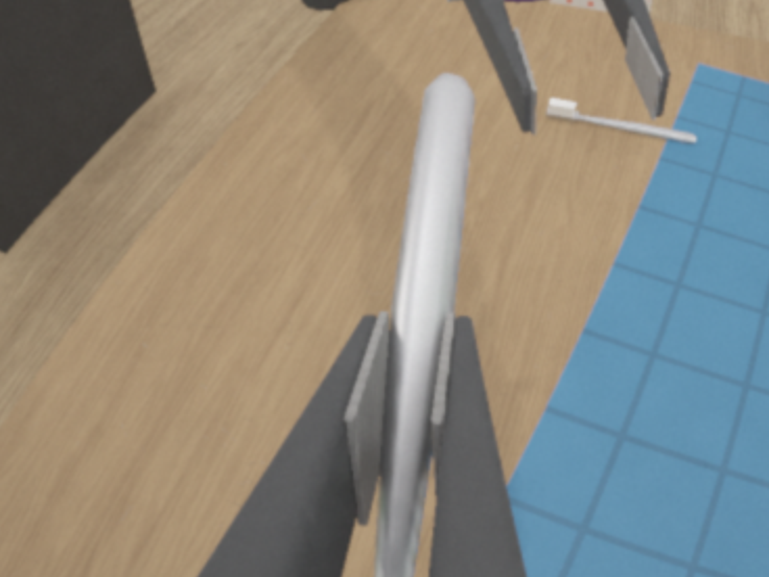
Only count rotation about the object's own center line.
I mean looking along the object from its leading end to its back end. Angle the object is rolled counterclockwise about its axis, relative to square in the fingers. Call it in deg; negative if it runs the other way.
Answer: 18
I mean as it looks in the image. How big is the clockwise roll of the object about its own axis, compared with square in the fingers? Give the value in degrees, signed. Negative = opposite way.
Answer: 18
